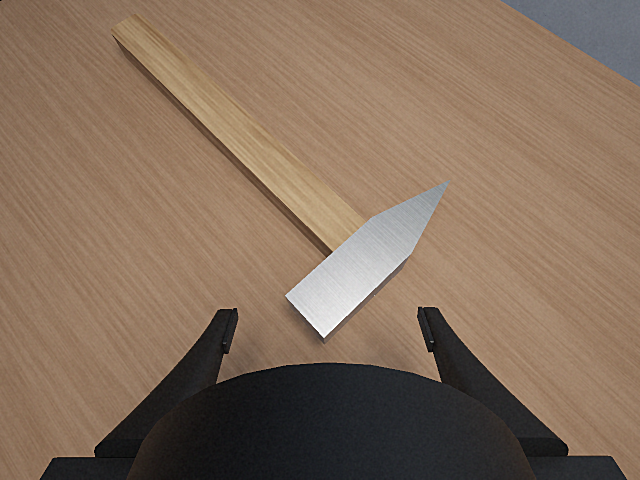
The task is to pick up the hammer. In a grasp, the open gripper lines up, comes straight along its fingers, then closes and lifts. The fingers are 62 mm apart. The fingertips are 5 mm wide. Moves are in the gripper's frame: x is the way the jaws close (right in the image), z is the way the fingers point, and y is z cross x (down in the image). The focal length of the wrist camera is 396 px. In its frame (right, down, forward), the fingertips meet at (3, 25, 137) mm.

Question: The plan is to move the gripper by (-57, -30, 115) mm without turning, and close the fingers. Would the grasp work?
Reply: No.

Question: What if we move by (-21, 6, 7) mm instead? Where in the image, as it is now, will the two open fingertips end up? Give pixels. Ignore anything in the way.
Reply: (187, 315) and (354, 314)

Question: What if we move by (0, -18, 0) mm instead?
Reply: (231, 268) and (423, 266)

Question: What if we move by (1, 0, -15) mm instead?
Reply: (231, 344) and (430, 343)

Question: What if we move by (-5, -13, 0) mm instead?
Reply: (217, 283) and (405, 281)

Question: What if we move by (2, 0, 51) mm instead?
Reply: (263, 241) and (398, 239)

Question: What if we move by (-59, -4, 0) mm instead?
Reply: (66, 304) and (246, 302)
